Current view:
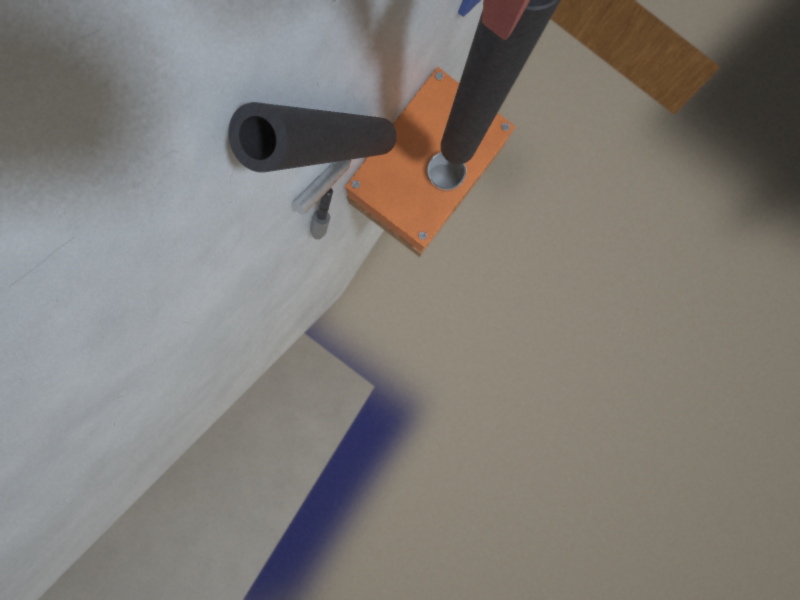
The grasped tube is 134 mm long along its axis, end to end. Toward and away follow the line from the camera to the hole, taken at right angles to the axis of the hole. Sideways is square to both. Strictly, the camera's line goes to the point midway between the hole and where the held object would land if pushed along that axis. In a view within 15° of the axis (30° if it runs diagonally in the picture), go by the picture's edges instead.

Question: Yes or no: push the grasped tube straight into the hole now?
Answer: Yes. It's lined up and straight, so push it straight in.
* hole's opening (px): (447, 170)
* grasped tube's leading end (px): (458, 146)
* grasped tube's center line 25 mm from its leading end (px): (465, 129)
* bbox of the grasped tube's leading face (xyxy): [440, 128, 475, 164]
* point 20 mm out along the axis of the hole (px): (451, 160)
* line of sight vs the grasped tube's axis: 22°
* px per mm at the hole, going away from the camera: 1.5
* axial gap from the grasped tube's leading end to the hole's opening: 42.9 mm
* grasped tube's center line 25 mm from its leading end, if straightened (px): (465, 129)
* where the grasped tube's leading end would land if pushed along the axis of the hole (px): (448, 169)
